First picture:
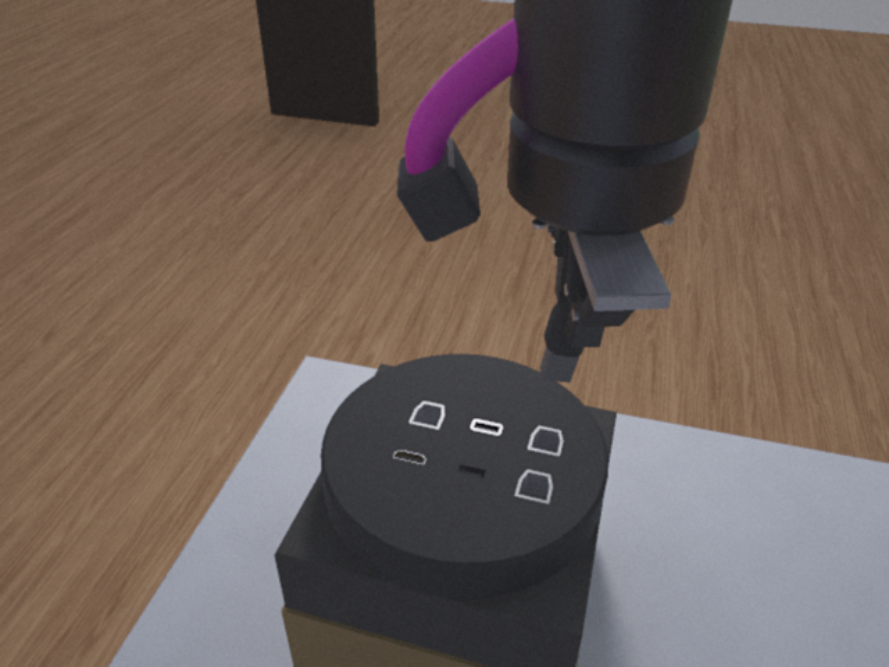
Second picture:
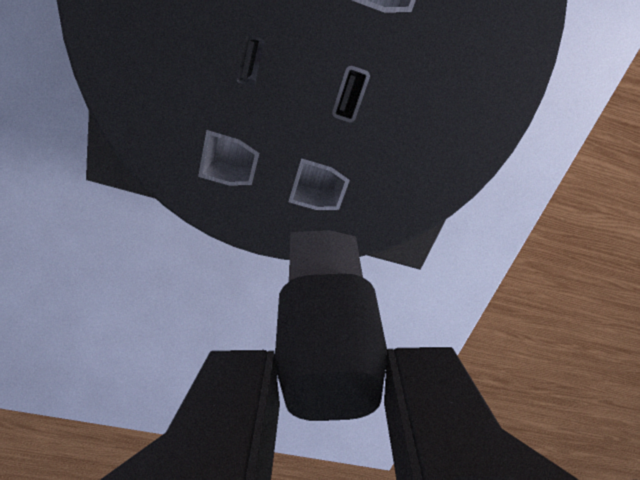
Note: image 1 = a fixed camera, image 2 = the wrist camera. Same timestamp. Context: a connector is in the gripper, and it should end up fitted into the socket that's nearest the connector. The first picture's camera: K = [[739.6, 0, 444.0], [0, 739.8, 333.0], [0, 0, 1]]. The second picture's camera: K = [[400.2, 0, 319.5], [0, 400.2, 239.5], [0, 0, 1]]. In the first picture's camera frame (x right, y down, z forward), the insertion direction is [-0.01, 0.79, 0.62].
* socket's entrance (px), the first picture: (546, 440)
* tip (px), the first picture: (553, 371)
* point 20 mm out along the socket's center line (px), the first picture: (551, 409)
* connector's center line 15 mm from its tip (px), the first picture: (562, 344)
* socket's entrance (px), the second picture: (319, 188)
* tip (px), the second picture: (323, 253)
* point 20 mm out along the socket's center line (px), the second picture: (320, 214)
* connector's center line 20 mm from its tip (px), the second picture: (328, 323)
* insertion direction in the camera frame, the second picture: [-0.02, -0.47, 0.88]
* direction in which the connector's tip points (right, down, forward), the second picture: [-0.03, -0.60, 0.80]
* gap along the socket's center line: 42.5 mm
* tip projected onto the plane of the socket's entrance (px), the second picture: (320, 184)
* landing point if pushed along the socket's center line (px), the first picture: (544, 439)

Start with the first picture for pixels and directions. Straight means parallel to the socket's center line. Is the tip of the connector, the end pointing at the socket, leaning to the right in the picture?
No

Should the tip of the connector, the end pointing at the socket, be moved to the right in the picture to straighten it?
Yes

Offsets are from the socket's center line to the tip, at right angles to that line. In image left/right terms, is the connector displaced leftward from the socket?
Yes

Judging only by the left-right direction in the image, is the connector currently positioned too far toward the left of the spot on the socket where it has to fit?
Yes

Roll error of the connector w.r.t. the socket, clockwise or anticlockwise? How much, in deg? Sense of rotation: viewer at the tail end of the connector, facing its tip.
19° anticlockwise

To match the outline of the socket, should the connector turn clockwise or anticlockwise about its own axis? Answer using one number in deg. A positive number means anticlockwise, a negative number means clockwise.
-19

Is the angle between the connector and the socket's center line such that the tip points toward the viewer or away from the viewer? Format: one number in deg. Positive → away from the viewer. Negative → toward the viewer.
-3

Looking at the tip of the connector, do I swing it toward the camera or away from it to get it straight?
Away
